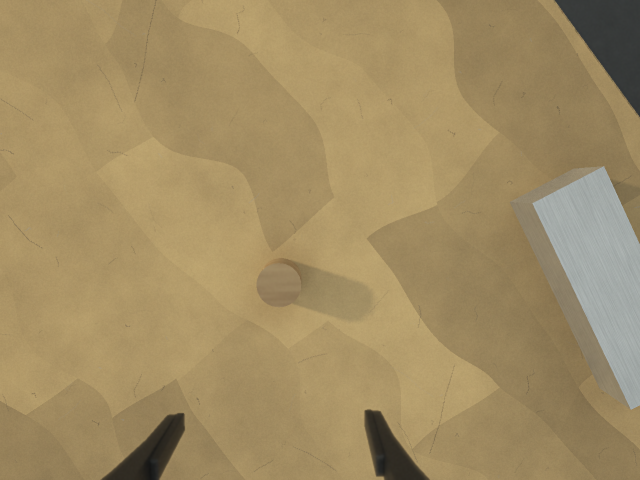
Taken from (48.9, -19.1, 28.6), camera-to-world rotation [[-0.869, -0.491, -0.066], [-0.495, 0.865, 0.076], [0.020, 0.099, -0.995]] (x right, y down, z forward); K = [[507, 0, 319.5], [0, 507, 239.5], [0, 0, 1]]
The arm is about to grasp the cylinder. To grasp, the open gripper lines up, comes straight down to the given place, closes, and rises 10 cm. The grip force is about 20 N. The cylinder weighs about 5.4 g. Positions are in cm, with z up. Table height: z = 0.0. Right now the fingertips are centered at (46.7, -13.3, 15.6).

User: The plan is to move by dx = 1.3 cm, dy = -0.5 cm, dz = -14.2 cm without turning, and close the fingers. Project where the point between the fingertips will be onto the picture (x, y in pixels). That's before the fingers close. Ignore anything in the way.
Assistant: (277, 282)

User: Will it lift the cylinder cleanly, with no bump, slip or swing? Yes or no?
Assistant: Yes
